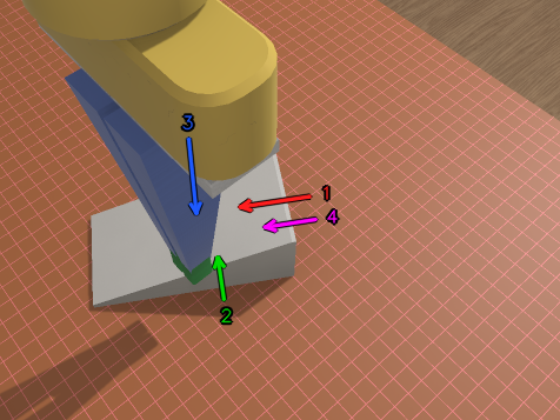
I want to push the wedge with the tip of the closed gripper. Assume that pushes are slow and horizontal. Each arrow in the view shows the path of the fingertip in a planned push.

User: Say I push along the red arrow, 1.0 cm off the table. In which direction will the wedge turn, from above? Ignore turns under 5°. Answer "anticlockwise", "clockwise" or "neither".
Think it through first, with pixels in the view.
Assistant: The push goes from [309, 196] to [240, 206].
In the view, it goes mostly left.
The center of mass is at [214, 230].
The push's line passes above the center of mass.
Pushing left, above the center of mass, turns it counterclockwise.
Answer: anticlockwise
